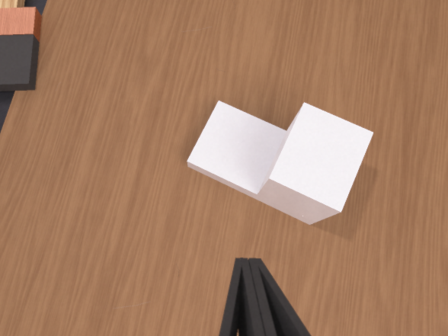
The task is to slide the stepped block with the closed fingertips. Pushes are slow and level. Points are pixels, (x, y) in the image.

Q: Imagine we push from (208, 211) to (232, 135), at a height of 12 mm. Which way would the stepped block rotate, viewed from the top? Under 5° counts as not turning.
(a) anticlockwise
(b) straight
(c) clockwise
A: c
